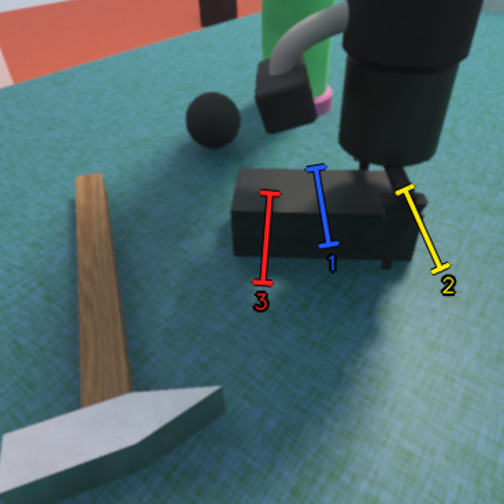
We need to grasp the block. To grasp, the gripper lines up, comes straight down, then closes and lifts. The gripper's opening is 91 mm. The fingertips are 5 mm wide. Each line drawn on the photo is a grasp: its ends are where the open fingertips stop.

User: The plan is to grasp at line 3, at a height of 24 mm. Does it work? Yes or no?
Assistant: No
